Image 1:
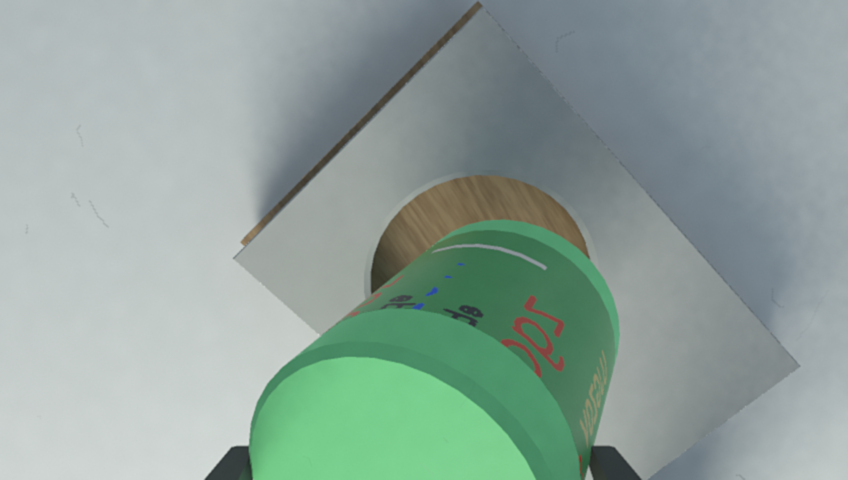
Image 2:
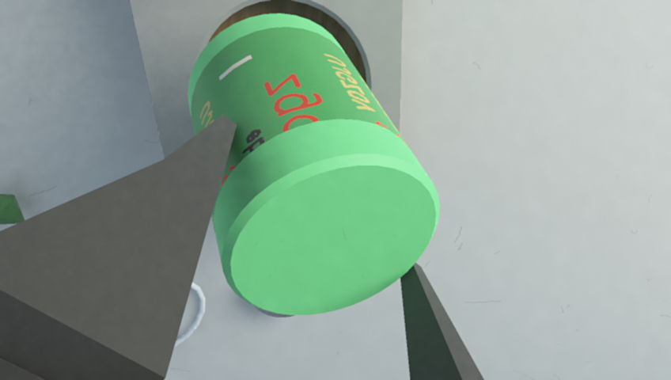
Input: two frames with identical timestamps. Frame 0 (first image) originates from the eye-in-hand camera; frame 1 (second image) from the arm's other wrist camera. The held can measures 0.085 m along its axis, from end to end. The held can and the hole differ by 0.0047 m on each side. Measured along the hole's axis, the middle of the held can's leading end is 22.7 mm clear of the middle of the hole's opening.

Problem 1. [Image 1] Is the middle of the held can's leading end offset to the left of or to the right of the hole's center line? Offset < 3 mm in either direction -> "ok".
Right

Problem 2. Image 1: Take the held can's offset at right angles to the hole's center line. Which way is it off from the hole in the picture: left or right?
Right

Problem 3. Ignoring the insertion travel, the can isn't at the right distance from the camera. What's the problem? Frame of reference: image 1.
It's too far from the camera.

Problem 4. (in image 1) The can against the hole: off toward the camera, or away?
away

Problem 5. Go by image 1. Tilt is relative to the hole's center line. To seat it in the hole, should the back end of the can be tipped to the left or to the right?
right

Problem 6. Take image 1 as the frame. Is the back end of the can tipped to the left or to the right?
left
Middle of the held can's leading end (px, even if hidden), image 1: (509, 321)
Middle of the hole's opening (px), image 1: (481, 285)
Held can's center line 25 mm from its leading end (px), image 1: (484, 359)
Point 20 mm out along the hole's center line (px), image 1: (486, 310)
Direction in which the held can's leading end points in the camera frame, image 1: [0.37, -0.30, 0.88]
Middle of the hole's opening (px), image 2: (283, 88)
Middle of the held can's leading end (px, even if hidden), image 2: (270, 90)
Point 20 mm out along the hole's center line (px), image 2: (280, 103)
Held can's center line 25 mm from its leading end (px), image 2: (286, 126)
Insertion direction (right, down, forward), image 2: [-0.02, -0.48, 0.88]
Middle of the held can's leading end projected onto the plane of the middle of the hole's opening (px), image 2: (275, 74)
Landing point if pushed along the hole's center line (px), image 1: (500, 292)

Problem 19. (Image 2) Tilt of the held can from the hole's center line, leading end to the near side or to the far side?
Near side
